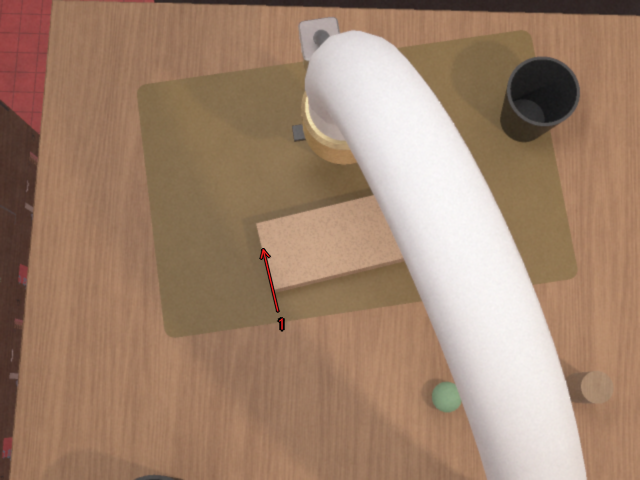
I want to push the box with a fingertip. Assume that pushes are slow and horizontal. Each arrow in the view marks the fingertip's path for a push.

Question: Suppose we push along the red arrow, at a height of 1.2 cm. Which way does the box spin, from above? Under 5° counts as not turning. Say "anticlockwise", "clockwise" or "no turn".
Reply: clockwise
